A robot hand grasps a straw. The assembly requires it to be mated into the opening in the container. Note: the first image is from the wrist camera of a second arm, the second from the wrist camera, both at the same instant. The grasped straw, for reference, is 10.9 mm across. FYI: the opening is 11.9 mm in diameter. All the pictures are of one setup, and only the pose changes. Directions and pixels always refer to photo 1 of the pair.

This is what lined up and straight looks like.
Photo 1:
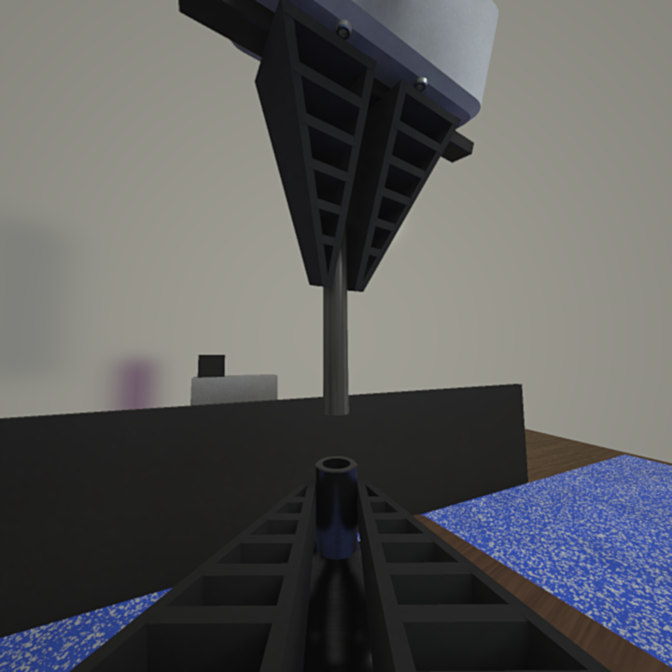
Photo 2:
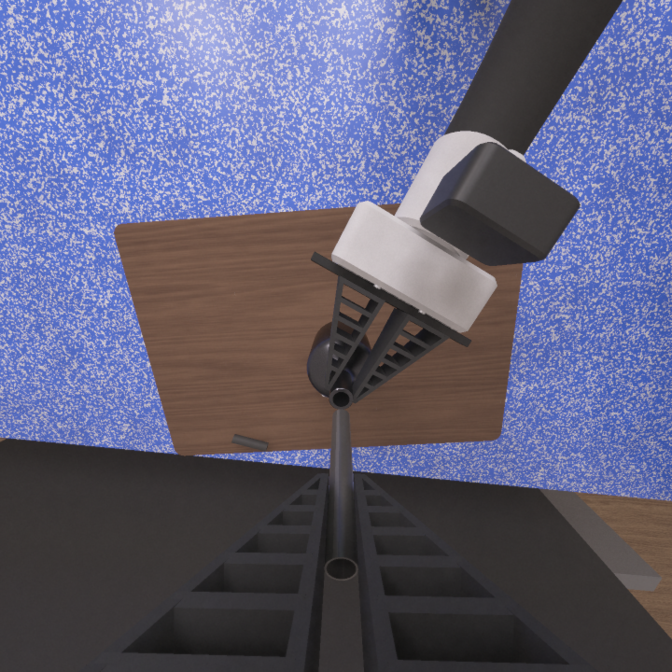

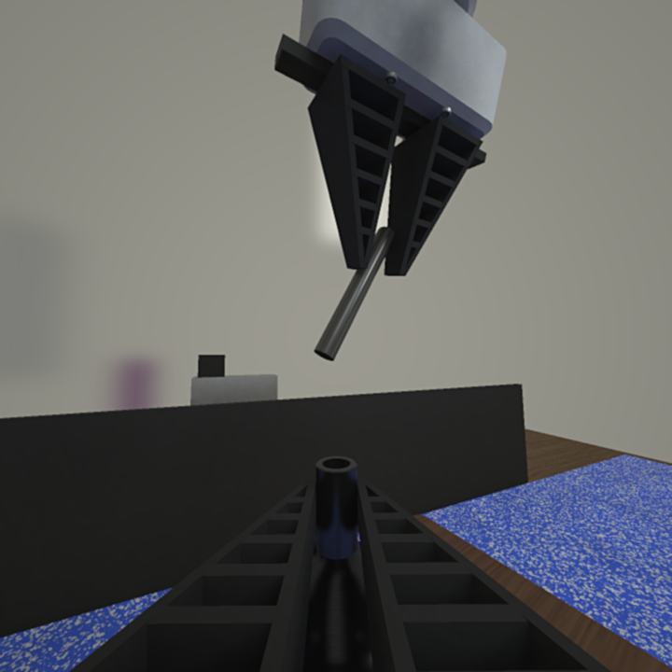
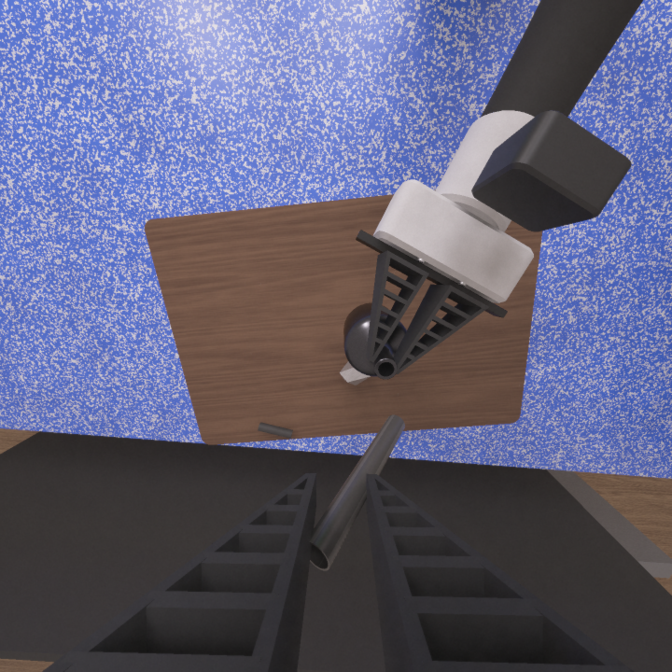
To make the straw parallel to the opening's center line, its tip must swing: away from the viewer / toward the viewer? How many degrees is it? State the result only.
15 degrees away

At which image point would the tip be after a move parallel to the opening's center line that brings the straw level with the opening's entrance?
[324, 452]

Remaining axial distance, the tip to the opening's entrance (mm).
45.2 mm

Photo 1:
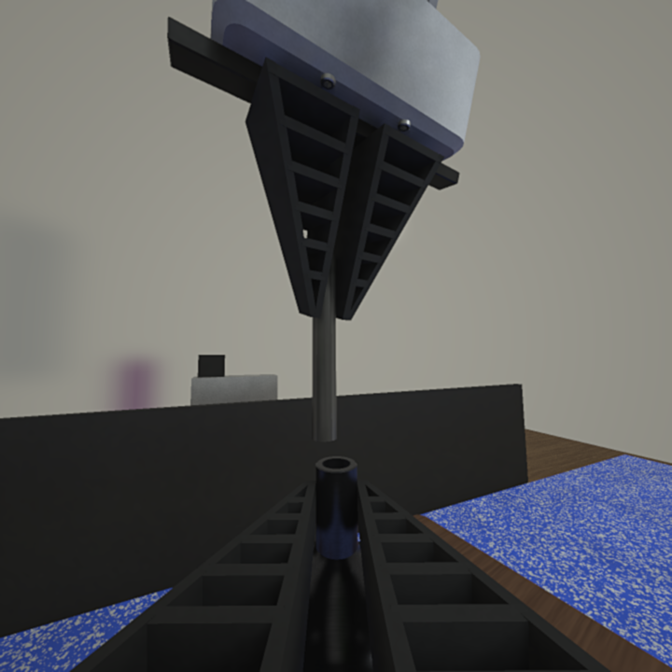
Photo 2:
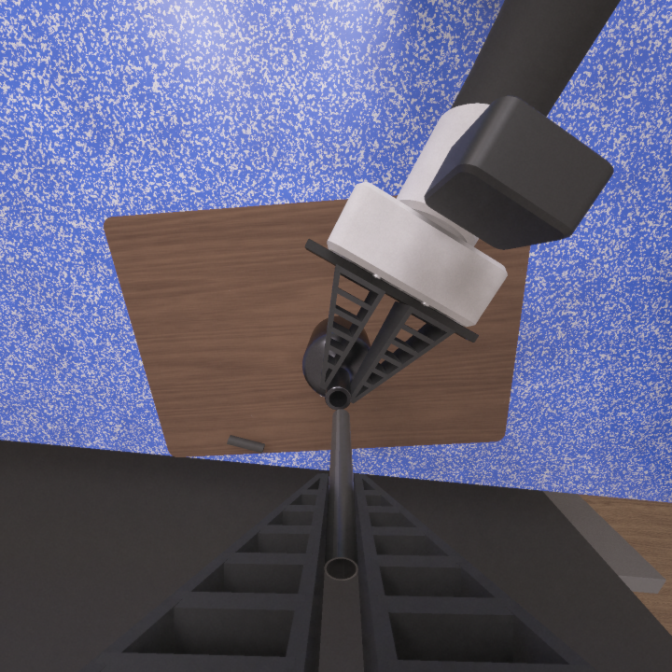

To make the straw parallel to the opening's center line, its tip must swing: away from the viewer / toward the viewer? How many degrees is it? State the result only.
0 degrees

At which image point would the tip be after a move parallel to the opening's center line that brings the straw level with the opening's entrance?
[324, 458]

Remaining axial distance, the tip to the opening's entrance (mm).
8.7 mm
